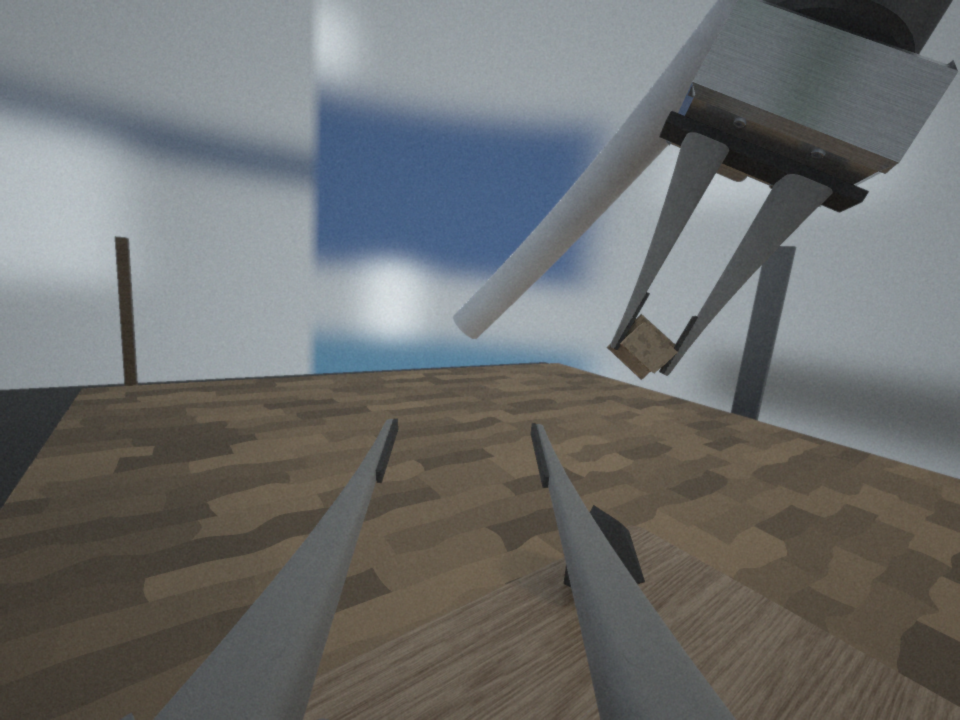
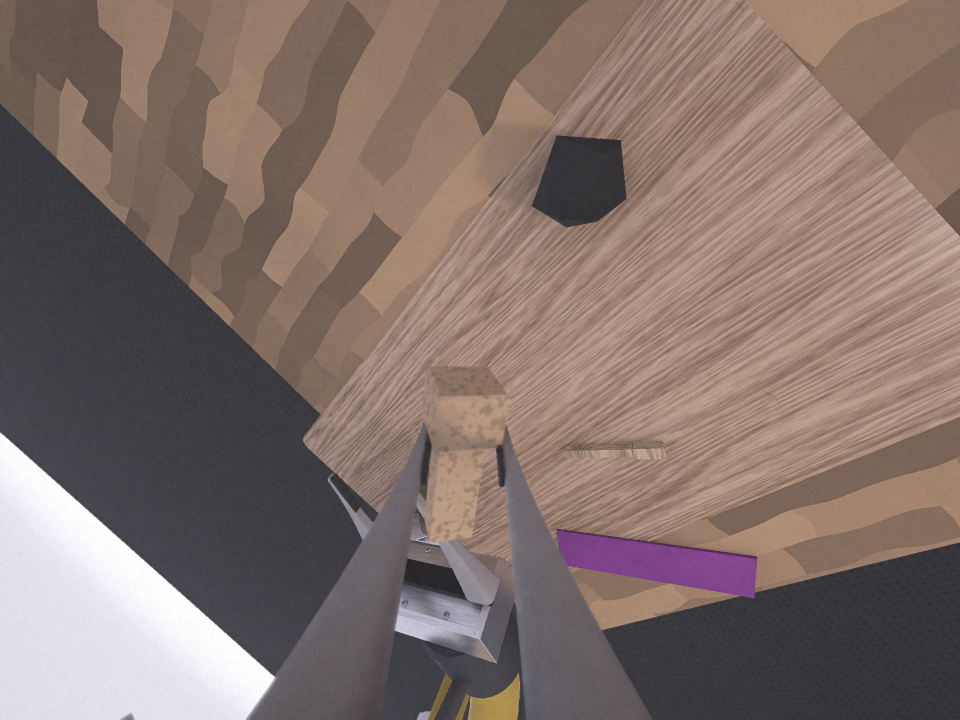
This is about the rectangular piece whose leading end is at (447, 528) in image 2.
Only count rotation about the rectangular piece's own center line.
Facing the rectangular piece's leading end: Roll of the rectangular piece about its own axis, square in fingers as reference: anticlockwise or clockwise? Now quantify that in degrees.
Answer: 16° clockwise

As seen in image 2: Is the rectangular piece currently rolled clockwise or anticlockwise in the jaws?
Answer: Anticlockwise
